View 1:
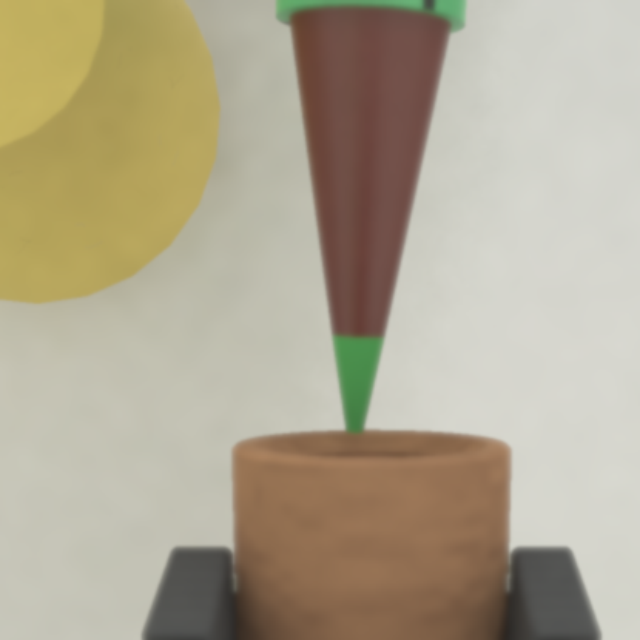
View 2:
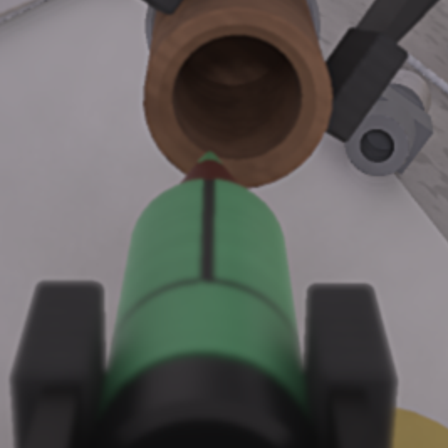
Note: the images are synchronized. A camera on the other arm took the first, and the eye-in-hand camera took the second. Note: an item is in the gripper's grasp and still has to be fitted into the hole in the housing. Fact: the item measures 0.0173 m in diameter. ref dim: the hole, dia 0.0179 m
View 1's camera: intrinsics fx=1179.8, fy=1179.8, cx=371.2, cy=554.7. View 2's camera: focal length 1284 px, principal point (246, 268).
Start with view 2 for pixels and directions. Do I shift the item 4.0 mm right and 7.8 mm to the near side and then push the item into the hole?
No. Swing the item's back end 4 deg to the far side, pivoting on its leading end. Then make that move, and push it straight in.
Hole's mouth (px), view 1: (371, 443)
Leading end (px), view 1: (354, 431)
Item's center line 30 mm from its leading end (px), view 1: (367, 111)
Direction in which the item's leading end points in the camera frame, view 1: [-0.04, 0.97, 0.25]
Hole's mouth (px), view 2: (237, 102)
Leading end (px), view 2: (209, 158)
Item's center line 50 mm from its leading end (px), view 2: (206, 296)
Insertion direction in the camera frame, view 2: [-0.03, -0.42, 0.91]
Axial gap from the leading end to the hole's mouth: 0.2 mm
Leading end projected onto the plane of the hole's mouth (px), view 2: (209, 157)
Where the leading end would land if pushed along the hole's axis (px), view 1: (354, 433)
